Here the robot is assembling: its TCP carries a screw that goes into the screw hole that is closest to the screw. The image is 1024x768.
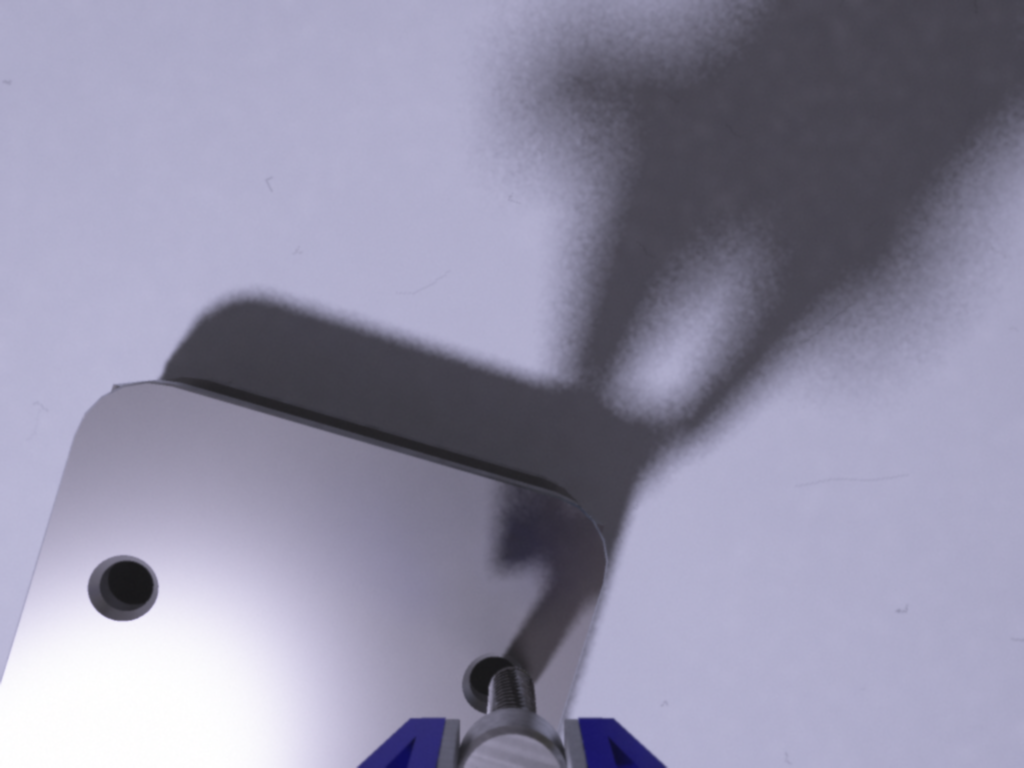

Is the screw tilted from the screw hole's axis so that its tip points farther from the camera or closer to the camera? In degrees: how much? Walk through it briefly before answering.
If it were straight, the screw would be seen about 27° from end-on
It's seen about 23° from end-on
Its back end leans 27 - 23 = 4° closer to the camera, so its tip points farther from the camera
=> 4 deg farther
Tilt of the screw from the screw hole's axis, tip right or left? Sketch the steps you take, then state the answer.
Tip at [511, 687]
20 mm back along its center line: [511, 747]
If it were straight, that would be at [525, 753]
The difference has a component of 12.6 px left
At about 6.9 px/mm, that's 12.6 / 6.9 = 1.8 mm
Its back end leans asin(1.8 / 20) = 5° that way, so its tip points right
=> Right
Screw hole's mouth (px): [494, 683]
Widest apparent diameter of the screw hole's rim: 50 px
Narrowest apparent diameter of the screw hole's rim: 47 px
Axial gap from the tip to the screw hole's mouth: 2.3 mm
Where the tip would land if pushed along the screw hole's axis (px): [510, 681]
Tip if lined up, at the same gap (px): [495, 689]
